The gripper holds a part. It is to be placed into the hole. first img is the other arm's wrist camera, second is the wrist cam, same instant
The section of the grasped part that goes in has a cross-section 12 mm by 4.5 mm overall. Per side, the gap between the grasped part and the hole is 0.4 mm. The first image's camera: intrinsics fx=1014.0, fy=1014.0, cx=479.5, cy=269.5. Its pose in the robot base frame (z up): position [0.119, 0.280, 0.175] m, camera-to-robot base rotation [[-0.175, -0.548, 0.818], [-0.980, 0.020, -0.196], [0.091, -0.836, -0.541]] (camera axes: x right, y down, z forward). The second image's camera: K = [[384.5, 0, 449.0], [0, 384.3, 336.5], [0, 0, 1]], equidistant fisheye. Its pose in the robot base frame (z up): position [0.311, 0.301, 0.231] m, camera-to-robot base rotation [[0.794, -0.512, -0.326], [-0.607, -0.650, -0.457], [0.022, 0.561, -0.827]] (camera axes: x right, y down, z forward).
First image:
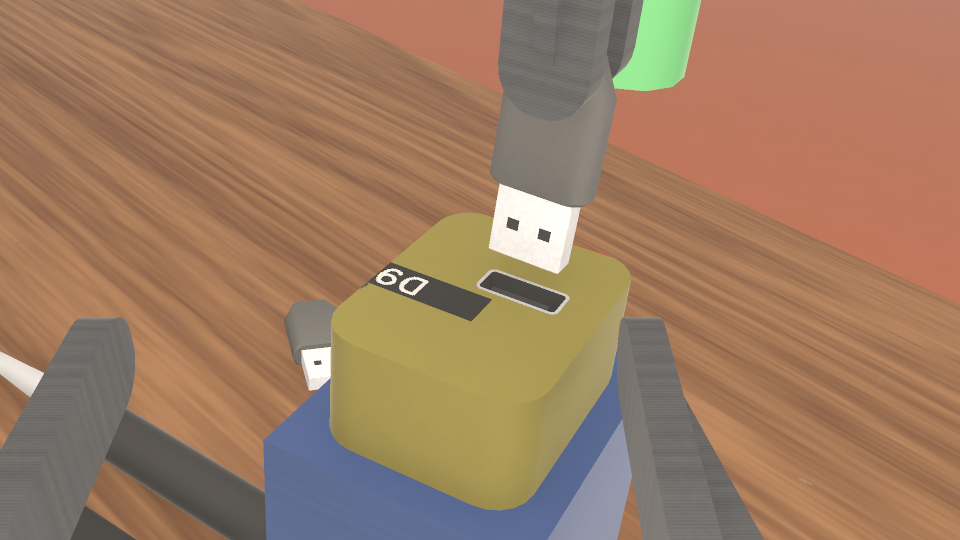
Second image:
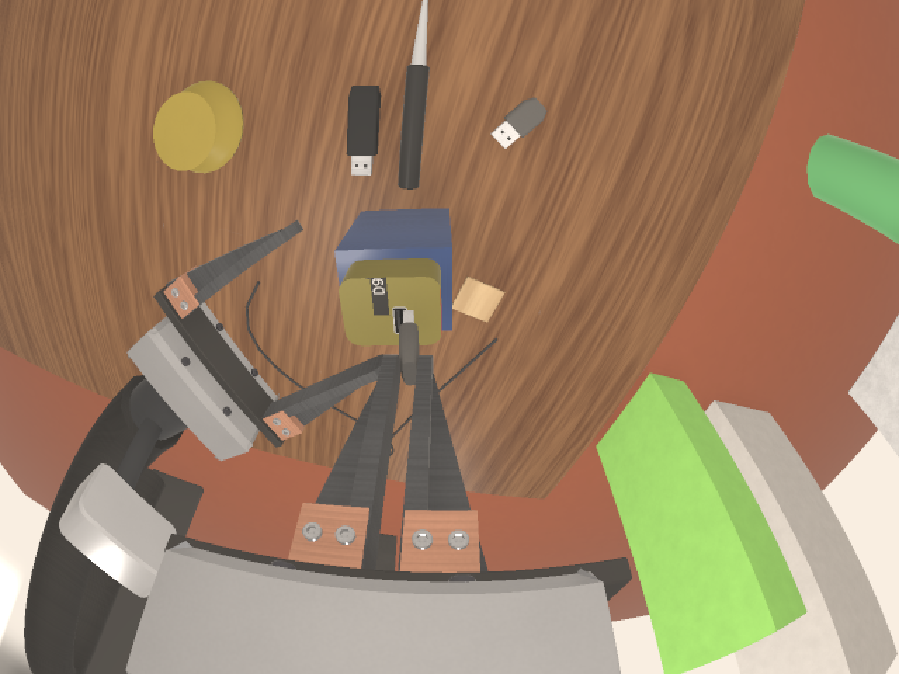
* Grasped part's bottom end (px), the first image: (528, 256)
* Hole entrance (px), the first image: (522, 291)
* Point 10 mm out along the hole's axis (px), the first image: (530, 236)
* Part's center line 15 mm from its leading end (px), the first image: (545, 169)
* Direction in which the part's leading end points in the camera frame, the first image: [-0.14, 0.86, 0.49]
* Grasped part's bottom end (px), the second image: (409, 322)
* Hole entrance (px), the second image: (400, 320)
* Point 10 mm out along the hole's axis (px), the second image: (398, 333)
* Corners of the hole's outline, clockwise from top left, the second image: (393, 308), (405, 307), (407, 332), (395, 332)
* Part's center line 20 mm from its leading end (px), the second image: (409, 350)
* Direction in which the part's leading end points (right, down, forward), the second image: [-0.09, -0.58, 0.81]
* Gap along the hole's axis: 4 mm
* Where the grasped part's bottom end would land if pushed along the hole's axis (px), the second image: (409, 317)
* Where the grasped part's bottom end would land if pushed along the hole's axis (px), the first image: (525, 276)
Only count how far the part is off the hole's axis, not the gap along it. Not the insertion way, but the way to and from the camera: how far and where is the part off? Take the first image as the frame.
4 mm too far from the camera
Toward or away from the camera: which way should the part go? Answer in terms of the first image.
Toward the camera
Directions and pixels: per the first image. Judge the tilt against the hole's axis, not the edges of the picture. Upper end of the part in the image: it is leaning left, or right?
right
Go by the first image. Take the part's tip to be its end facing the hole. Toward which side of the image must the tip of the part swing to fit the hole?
Right
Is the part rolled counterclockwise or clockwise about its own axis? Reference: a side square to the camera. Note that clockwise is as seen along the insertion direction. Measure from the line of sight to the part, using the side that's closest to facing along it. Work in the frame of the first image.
Clockwise
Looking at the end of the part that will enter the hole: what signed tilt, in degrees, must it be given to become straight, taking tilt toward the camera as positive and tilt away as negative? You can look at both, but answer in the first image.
-3°
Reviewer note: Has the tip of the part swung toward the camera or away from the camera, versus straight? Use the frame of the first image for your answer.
The tip has swung 3° toward the camera.
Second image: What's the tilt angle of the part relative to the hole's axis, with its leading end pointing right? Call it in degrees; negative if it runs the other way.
-4
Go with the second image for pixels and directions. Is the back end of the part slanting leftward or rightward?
It slants rightward.
